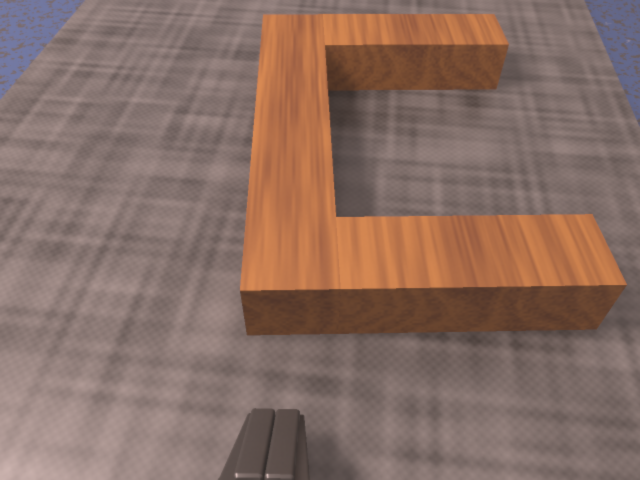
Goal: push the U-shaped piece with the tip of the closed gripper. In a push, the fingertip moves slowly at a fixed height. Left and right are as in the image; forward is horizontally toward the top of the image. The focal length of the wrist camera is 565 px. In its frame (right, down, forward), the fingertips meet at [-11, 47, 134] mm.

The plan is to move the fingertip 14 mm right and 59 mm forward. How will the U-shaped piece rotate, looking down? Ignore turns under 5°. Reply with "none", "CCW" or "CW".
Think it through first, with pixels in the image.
The push goes from [275, 439] to [332, 252].
In the image, it goes mostly up.
The center of mass is at [363, 140]. Projected to the push's height, it's at [362, 149].
The push's line passes through the center of mass.
Pushing up, through the center of mass, slides it with almost no turn.
Answer: none

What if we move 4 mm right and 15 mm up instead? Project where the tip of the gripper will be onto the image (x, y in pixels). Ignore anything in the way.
[289, 411]

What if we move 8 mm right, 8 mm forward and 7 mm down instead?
[308, 418]
